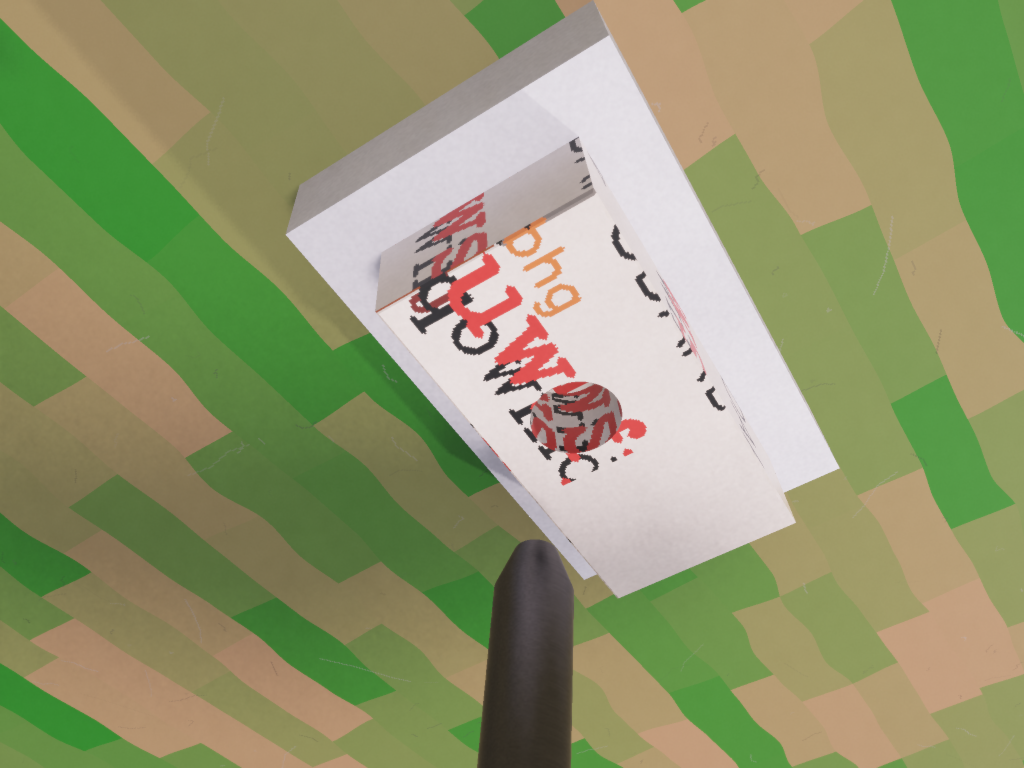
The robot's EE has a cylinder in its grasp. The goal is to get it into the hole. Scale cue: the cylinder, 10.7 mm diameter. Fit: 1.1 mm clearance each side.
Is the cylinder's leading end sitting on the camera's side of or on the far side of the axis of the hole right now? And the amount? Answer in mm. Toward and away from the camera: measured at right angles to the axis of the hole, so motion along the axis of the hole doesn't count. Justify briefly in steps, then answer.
Tip at [536, 553], hole at [576, 418]
Gap along the axis ≈ 12.1 mm
Pushed straight in, it lands at [529, 492]
Its miss has a component of 67.1 px away from the camera
Scale that way ≈ 5.17 px/mm
Offset = 67.1 / 5.17 = 13.0 mm
Final answer: far side, 13.0 mm
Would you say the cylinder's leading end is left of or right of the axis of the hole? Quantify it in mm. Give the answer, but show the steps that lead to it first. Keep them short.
Tip at [536, 553], hole at [576, 418]
Gap along the axis ≈ 12.1 mm
Pushed straight in, it lands at [529, 492]
Its miss has a component of 55.7 px left
Scale that way ≈ 6.95 px/mm
Offset = 55.7 / 6.95 = 8.0 mm
Final answer: left, 8.0 mm
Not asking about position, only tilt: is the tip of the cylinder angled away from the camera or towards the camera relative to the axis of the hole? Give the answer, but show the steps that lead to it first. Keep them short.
If it were straight, the cylinder would be seen about 48° from end-on
It's seen about 52° from end-on
Its rear end leans 52 - 48 = 4° away from the camera, so its tip points towards the camera
Final answer: towards
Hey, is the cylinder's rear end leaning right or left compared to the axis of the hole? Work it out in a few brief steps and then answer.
Tip at [536, 553]
20 mm back along its center line: [528, 684]
If it were straight, that would be at [548, 677]
The difference has a component of 21.1 px left
At about 8.21 px/mm, that's 21.1 / 8.21 = 2.6 mm
Its rear end leans asin(2.6 / 20) = 7° that way, so its tip points right
Final answer: left
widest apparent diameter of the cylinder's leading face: 44 px
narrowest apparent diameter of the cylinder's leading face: 28 px
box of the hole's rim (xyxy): [530, 381, 622, 453]
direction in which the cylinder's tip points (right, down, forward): [0.06, -0.66, 0.75]
